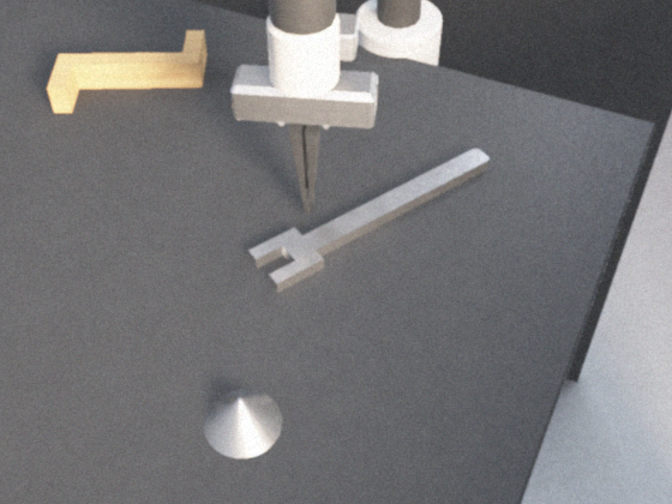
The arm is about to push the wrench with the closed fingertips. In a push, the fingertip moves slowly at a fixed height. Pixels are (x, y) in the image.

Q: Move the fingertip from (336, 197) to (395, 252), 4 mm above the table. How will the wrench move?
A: It slides, and turns counterclockwise by about 25° (seen from above).
